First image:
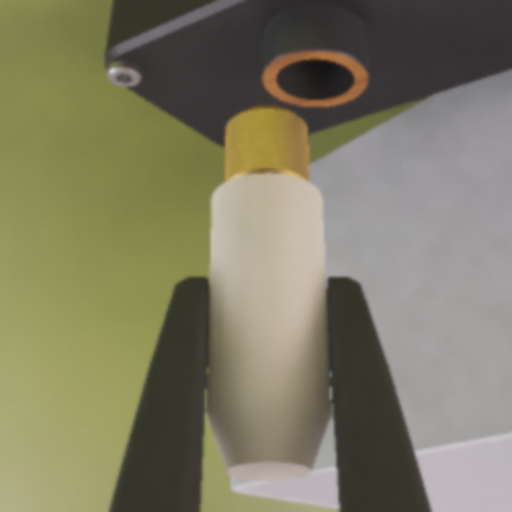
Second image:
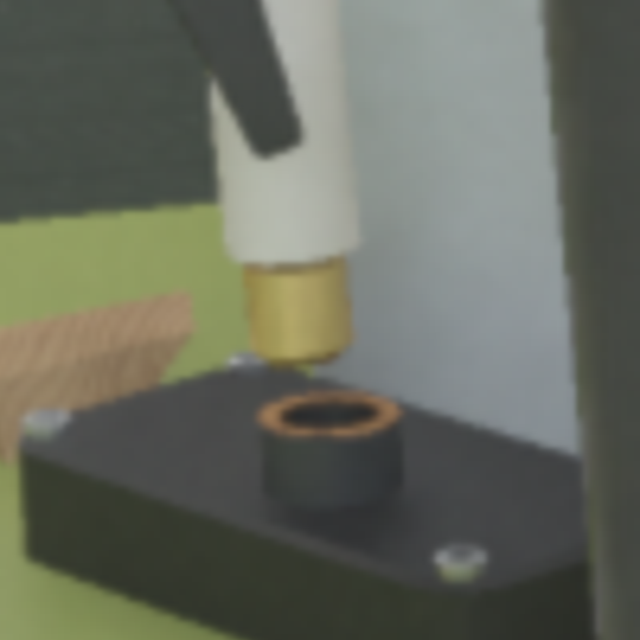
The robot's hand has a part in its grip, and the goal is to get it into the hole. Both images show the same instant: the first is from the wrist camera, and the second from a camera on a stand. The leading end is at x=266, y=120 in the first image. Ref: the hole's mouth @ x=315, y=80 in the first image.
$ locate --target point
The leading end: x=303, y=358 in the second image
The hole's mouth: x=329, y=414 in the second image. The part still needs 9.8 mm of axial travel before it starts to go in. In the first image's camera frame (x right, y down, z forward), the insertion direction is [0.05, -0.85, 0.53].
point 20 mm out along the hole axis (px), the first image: x=314, y=190
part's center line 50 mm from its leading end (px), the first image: x=269, y=454
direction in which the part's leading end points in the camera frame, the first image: [0.01, -0.82, 0.57]
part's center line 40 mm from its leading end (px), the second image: x=273, y=37
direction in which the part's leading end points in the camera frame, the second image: [0.09, 0.98, 0.16]
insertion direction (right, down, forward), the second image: [0.04, 0.98, 0.20]
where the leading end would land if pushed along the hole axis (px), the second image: x=307, y=435
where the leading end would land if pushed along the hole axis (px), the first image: x=268, y=68

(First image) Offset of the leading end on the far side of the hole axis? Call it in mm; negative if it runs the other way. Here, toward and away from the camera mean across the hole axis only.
-3.3

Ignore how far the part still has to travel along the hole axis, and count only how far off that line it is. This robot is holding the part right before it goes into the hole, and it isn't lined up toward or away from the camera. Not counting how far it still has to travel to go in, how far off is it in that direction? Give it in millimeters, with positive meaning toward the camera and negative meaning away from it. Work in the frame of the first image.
+3.3 mm

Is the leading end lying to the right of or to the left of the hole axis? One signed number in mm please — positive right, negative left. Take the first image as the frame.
-7.7

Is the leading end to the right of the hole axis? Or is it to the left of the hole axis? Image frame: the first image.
left

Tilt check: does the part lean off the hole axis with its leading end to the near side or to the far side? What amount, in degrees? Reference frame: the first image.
far side, 2.5°

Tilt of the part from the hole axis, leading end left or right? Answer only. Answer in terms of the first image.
left

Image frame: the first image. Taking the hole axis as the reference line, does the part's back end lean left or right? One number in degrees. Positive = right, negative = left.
+2.5

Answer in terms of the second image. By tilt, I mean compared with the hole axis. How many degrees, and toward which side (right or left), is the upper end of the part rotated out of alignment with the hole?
2.7° to the left

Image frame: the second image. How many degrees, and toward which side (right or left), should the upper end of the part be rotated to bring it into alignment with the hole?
2.7° to the right
